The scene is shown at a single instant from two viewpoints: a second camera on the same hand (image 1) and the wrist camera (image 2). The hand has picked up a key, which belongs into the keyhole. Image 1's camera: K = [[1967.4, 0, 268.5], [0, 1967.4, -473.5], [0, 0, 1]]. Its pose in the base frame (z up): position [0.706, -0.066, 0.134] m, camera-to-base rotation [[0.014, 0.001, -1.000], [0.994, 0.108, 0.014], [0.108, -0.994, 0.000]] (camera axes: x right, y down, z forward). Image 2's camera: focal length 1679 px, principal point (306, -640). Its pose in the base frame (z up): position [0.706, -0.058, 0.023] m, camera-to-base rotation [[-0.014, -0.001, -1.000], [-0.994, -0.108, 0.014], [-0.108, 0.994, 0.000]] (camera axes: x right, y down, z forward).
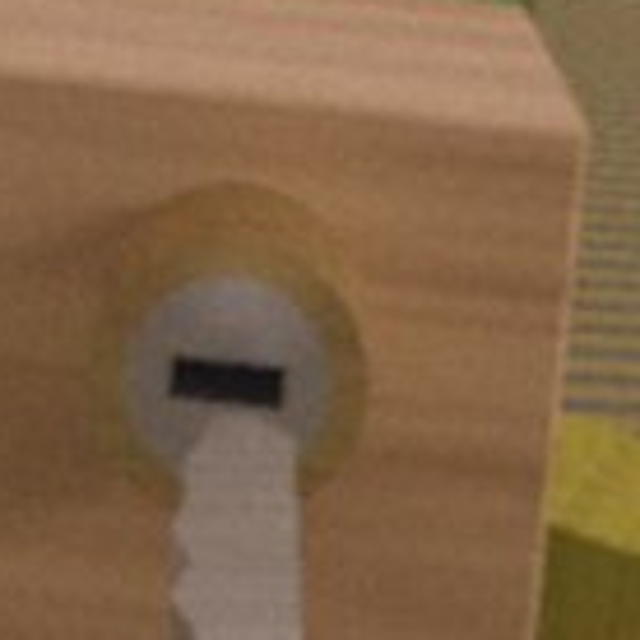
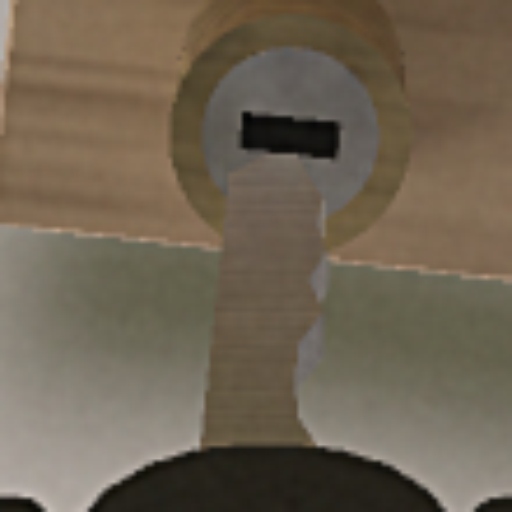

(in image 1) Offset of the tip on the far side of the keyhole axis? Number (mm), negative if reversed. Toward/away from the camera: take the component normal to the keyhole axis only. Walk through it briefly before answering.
Image 1: tip at (233, 435), keyhole at (227, 382)
Image 2: tip at (282, 171), keyhole at (290, 135)
Let g be the gap along the axis, d the offset away from image 1's camera, and s the offset to the right in image 1
s ≈ 0.5 mm
In image 1 it looks 2.9 mm out along the axis: 0.4 g + 0.92 d = 2.9
In image 2 it looks 2.3 mm out along the axis: 0.42 g - 0.91 d - 0.02 s = 2.3
Solving: g = 6.3 mm, d = 0.4 mm
Answer: 0.4
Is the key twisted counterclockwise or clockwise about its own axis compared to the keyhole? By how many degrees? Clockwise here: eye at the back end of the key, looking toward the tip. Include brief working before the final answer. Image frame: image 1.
Across its tip, its midline runs from (215, 435) to (251, 435)
Matched to the keyhole, that would run from (215, 433) to (250, 437)
So it's rolled about 6° counterclockwise
Answer: counterclockwise, 6°
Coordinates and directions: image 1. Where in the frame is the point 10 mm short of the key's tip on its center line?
(230, 521)
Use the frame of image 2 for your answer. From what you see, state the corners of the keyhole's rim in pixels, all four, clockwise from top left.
(242, 111), (341, 122), (337, 159), (238, 149)
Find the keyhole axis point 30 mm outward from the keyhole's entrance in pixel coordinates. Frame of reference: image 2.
(285, 382)
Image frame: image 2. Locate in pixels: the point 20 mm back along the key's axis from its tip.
(275, 334)
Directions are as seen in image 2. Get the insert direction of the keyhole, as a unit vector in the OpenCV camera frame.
[0.00, 0.00, 1.00]
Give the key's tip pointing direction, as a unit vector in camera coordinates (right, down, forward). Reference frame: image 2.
[0.00, 0.01, 1.00]
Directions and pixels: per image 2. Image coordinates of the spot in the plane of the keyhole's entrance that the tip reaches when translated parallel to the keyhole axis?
(283, 130)
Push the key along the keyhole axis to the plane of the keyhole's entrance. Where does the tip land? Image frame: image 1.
(235, 388)
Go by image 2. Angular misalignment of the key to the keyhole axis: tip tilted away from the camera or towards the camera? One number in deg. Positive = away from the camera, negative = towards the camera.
0
